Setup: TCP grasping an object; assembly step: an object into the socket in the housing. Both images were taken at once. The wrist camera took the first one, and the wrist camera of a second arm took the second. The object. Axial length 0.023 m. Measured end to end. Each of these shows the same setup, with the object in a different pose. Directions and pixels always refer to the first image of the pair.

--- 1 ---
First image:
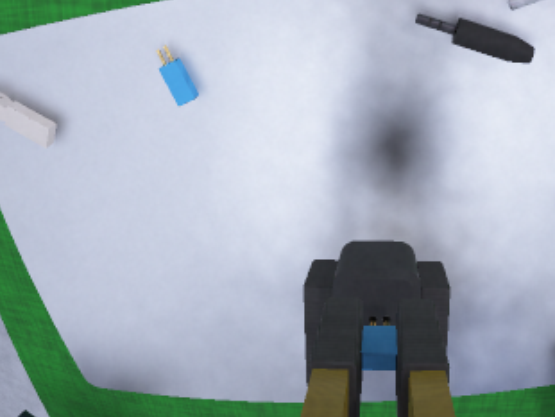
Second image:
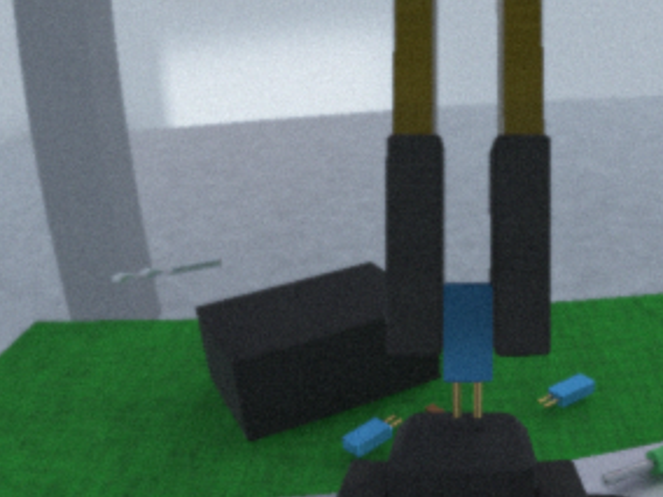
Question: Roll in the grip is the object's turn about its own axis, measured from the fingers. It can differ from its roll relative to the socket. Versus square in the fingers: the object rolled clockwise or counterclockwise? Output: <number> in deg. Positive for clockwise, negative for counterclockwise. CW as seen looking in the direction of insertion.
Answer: 0
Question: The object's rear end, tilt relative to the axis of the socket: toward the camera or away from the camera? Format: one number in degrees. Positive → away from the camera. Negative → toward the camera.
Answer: 0
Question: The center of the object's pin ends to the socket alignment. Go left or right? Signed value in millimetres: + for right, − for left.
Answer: 0
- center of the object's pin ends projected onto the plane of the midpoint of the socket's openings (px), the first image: (379, 320)

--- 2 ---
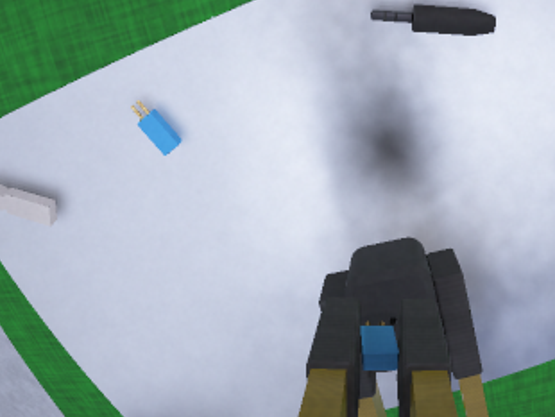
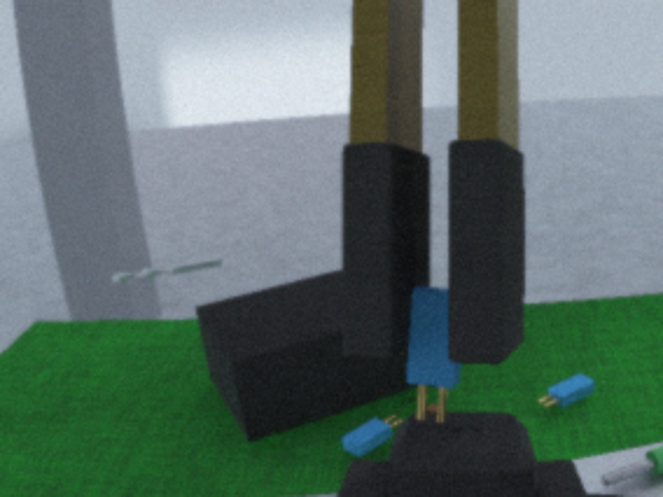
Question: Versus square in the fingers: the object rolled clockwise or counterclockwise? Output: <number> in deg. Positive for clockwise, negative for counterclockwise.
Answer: 0
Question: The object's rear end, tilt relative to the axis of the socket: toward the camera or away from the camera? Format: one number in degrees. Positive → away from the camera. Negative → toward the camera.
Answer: 0
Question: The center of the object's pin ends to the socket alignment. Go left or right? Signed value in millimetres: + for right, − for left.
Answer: +6
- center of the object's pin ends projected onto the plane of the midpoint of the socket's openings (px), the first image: (374, 321)
